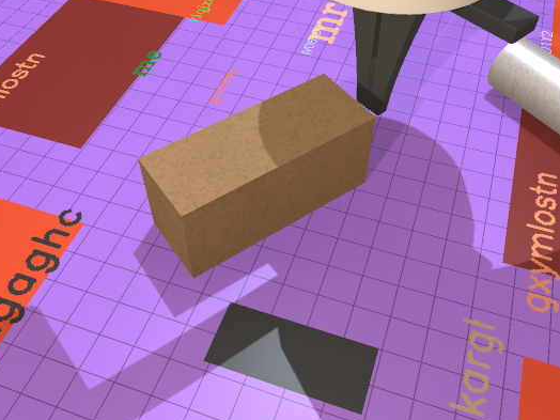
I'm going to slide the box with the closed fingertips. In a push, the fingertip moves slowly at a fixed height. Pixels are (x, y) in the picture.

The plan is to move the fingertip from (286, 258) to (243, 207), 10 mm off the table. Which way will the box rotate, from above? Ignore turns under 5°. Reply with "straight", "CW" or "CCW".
CW
